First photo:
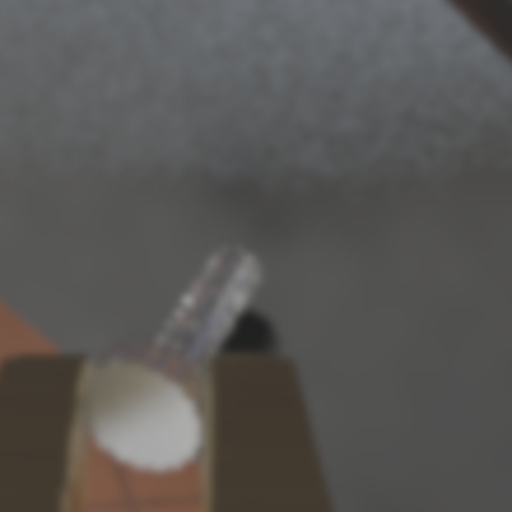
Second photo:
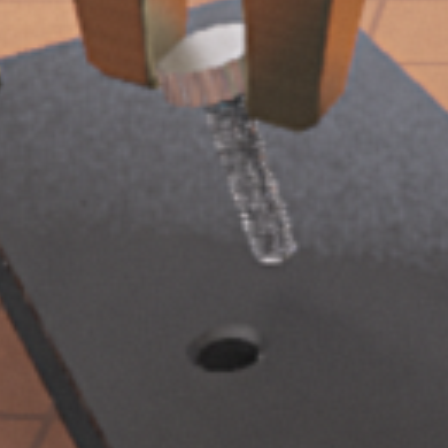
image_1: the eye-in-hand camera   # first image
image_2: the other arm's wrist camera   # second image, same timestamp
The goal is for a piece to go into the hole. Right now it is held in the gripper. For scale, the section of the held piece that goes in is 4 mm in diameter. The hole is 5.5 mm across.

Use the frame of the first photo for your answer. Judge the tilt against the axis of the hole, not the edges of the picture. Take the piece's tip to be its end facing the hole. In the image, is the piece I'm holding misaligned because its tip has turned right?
Yes
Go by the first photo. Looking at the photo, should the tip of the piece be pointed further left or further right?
It should be pointed further left.
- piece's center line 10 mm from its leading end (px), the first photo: [189, 340]
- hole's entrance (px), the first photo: [239, 339]
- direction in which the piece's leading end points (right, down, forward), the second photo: [0.26, 0.78, 0.57]
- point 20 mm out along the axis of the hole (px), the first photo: [196, 504]
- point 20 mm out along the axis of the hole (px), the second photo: [194, 142]
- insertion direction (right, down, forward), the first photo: [0.16, -0.54, 0.83]
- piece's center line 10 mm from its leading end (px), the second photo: [242, 151]
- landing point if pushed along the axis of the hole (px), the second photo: [280, 285]
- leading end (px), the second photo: [275, 253]
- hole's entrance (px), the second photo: [226, 348]
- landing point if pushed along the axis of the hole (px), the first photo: [244, 242]
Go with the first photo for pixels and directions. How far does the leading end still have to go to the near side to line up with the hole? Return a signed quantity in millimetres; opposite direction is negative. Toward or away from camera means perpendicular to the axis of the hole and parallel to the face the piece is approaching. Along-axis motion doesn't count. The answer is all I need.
-10.0
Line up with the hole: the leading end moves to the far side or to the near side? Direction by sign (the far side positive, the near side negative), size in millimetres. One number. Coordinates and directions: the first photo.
+10.0
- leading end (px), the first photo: [237, 267]
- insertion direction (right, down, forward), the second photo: [0.08, 0.74, 0.66]
